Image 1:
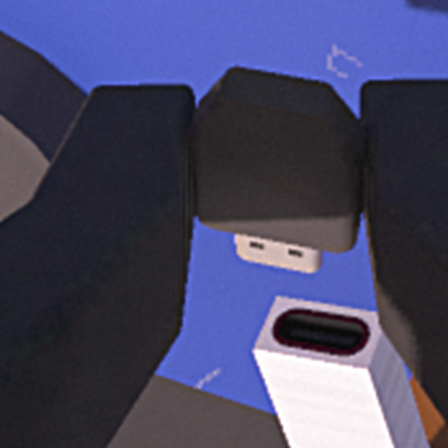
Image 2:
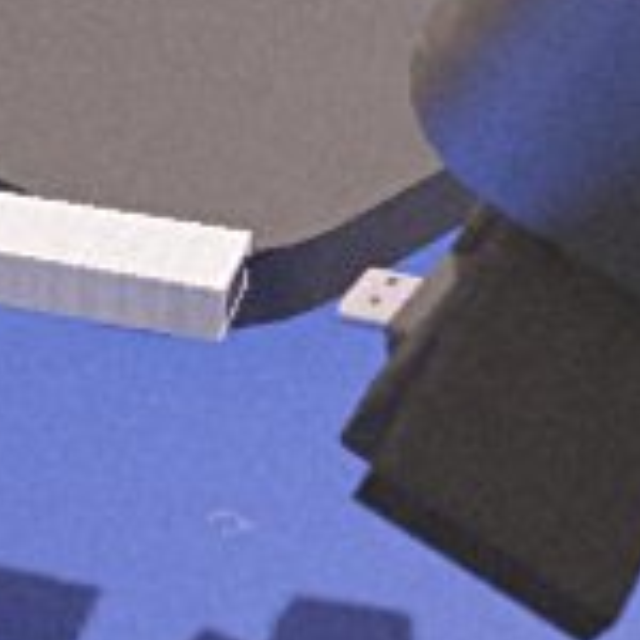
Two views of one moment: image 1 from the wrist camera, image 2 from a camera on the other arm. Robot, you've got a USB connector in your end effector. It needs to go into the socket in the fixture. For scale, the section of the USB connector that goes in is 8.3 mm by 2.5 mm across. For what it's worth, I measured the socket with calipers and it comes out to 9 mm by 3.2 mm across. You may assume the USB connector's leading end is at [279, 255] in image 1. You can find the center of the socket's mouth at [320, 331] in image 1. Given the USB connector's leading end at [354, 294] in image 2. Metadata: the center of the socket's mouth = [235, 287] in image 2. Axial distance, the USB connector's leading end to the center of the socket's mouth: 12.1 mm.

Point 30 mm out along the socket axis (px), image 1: [242, 109]
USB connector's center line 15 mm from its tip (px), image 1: [278, 167]
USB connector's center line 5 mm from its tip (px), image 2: [399, 304]
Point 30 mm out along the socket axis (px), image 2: [532, 337]
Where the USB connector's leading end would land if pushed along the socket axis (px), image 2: [237, 274]
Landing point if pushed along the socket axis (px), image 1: [309, 339]

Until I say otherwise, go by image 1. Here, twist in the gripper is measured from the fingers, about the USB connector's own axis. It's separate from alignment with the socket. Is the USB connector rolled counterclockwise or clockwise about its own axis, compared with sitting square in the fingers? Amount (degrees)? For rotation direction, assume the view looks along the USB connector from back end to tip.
13 degrees clockwise

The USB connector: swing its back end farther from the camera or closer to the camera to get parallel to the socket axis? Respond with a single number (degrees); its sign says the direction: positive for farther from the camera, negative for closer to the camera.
16

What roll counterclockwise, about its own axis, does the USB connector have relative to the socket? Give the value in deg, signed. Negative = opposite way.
8

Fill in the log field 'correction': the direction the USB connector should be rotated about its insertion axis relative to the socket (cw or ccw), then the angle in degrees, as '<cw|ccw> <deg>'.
cw 8

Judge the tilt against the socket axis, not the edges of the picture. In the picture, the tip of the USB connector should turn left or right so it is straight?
right

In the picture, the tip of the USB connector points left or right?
left

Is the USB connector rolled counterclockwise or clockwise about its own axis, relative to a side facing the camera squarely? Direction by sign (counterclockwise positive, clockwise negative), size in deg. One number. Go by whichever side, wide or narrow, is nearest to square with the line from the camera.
-14

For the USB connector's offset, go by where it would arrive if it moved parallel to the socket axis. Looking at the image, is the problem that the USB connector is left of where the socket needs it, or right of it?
It's left of it.
